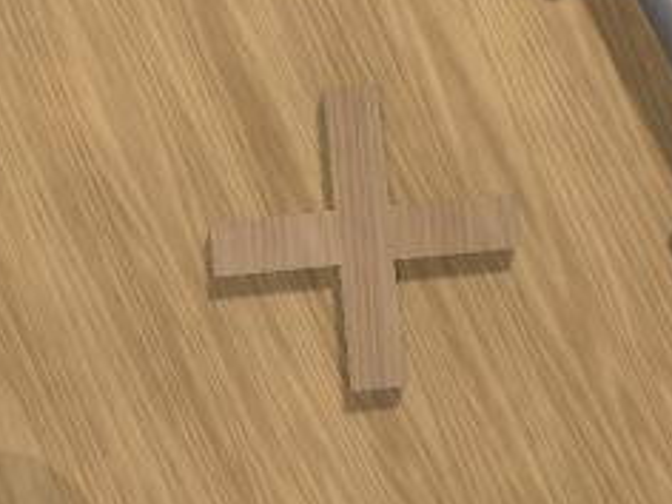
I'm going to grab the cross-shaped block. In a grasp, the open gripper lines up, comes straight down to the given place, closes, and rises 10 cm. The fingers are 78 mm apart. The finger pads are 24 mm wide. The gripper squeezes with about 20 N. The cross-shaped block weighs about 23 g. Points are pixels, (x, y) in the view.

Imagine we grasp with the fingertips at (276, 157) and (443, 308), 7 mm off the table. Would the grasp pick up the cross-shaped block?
Yes
